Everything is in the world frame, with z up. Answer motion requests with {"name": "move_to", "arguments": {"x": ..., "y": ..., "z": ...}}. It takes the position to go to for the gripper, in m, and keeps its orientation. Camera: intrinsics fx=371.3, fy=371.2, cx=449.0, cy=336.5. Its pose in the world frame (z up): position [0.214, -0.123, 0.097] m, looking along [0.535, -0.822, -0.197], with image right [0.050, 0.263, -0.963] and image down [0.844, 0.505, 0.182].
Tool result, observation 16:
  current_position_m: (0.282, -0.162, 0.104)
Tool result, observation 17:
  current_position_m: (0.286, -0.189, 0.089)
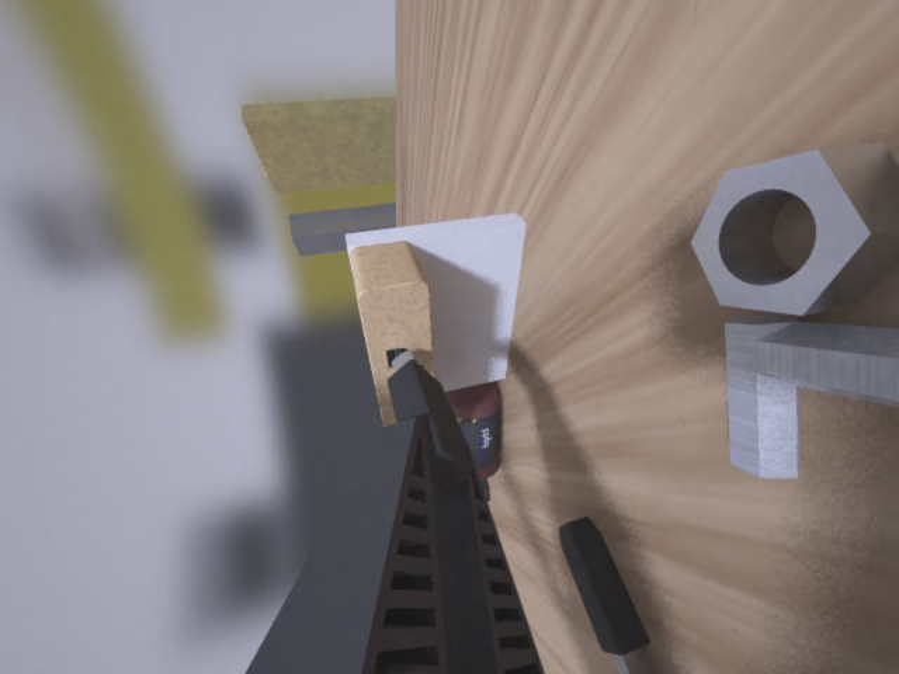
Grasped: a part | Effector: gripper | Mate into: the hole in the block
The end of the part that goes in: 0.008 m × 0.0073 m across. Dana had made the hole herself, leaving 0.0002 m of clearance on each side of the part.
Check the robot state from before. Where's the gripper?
(0.286, -0.189, 0.089)
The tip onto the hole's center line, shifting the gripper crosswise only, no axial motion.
{"name": "move_to", "arguments": {"x": 0.286, "y": -0.189, "z": 0.092}}
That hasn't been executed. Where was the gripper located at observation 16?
(0.282, -0.162, 0.104)
